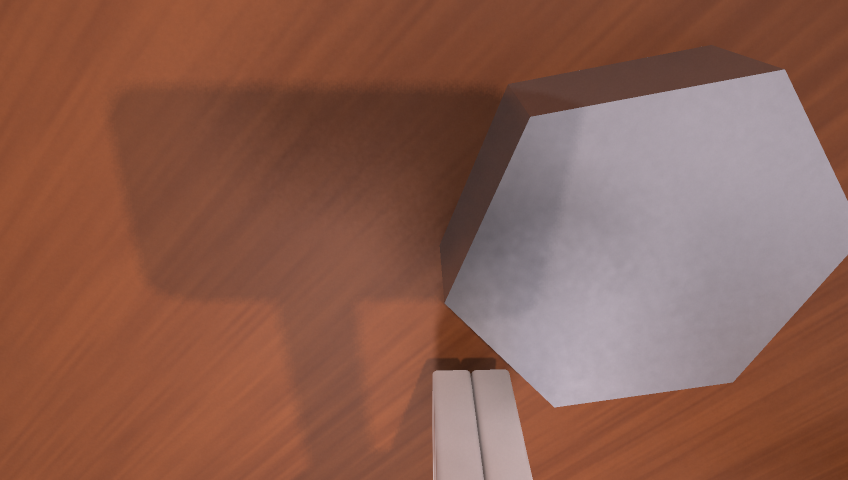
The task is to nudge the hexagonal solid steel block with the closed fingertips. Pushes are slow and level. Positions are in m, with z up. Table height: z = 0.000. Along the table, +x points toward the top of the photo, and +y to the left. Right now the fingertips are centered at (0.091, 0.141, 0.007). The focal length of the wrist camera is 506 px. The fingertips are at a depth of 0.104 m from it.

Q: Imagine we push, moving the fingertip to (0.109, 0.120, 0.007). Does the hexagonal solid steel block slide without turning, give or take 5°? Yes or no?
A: No
